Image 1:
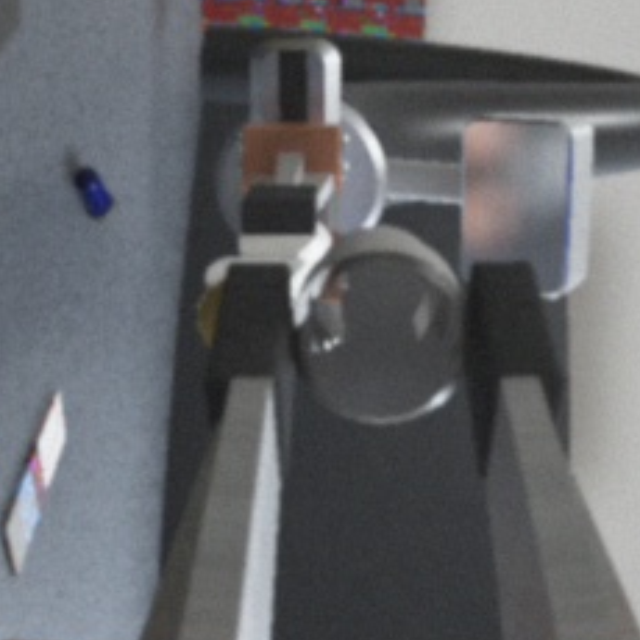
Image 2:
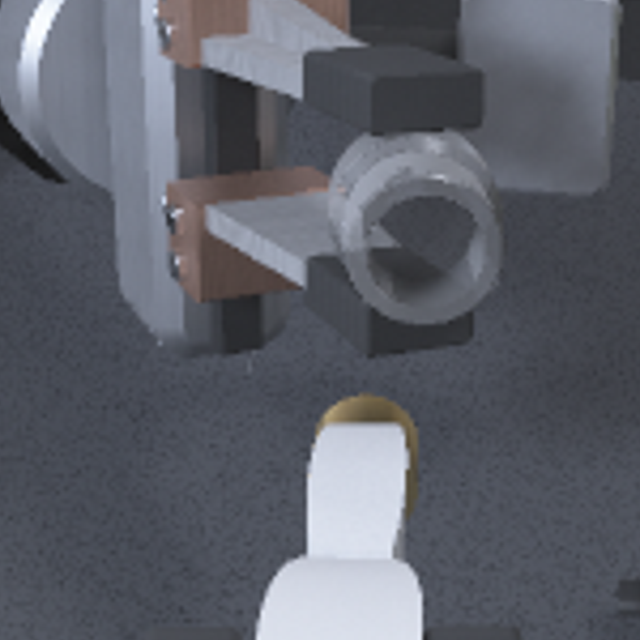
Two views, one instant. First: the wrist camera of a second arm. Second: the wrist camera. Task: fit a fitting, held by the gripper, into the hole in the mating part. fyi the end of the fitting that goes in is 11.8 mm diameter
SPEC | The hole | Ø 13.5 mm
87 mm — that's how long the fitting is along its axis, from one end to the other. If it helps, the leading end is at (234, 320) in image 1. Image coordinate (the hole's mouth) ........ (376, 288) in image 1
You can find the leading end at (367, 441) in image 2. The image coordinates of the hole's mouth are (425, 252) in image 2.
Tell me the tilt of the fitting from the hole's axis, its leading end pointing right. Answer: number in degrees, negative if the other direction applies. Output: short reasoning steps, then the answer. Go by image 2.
Leading end at (367, 441)
30 mm back along its center line: (354, 565)
If it were straight, that would be at (379, 577)
The difference has a component of 22.4 px left
At about 10.47 px/mm, that's 22.4 / 10.47 = 2.1 mm
Its rear end leans asin(2.1 / 30) = 4° that way, so its leading end points right
Final answer: 4

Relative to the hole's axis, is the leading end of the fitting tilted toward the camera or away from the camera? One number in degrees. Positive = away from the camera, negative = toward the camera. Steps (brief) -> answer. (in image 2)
If it were straight, the fitting would be seen about 26° from end-on
It's seen about 23° from end-on
Its rear end leans 26 - 23 = 3° toward the camera, so its leading end points away from the camera
Final answer: 3

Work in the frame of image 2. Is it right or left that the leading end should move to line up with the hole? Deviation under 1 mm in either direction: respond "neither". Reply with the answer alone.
right

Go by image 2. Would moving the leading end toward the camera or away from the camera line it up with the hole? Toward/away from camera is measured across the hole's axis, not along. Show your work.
Image 2: leading end at (367, 441), hole at (425, 252)
Image 1: leading end at (234, 320), hole at (376, 288)
Let g be the gap along the axis, d the offset away from image 2's camera, and s the offset to the right in image 2
s ≈ -10.2 mm
In image 2 it looks 19.2 mm out along the axis: 0.31 g + 0.94 d + 0.1 s = 19.2
In image 1 it looks -21.6 mm across the axis (right is positive): -0.96 d + 0.28 s = -21.6
Solving: g = 6.0 mm, d = 19.5 mm
Final answer: toward

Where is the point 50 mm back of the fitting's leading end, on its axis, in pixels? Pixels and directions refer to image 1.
(278, 267)

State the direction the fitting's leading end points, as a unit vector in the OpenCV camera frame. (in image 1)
[-0.05, 0.14, -0.99]

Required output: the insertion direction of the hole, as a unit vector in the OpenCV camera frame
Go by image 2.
[0.00, -0.54, 0.84]

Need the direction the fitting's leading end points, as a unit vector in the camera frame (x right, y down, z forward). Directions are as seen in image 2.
[0.09, -0.50, 0.86]

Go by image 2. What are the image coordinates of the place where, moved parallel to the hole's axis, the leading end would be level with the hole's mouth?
(365, 420)

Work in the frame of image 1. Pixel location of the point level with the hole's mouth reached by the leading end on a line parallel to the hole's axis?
(229, 331)

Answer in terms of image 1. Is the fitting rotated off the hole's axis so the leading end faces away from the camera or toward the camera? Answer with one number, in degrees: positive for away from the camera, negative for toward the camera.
-4

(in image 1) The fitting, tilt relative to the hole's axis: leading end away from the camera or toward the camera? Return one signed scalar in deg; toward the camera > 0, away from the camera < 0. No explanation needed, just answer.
4
